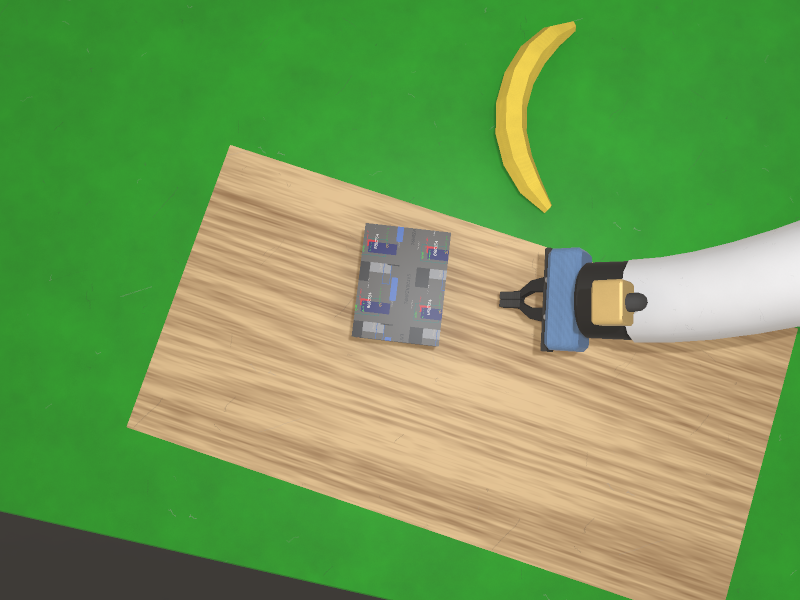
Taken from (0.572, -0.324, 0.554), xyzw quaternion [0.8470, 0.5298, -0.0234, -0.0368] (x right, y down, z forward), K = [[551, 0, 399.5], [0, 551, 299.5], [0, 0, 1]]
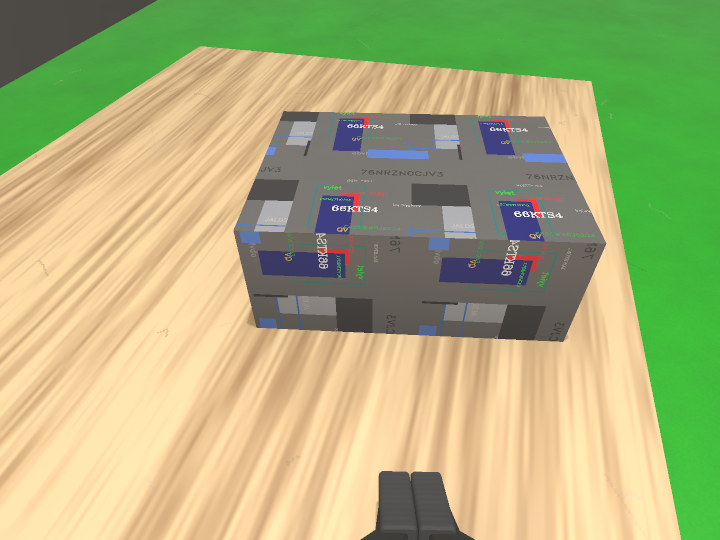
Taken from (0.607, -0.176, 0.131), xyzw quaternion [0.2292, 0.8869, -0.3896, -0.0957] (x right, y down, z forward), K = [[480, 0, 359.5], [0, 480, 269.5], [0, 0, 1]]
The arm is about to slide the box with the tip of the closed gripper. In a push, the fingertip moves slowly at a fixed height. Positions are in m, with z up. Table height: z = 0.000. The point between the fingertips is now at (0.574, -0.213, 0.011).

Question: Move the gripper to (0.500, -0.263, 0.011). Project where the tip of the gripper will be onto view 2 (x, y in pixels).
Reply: (504, 273)

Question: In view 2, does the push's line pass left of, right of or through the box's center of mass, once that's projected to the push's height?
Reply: Right of it

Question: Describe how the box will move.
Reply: It slides, and turns counterclockwise by about 20° (seen from above).
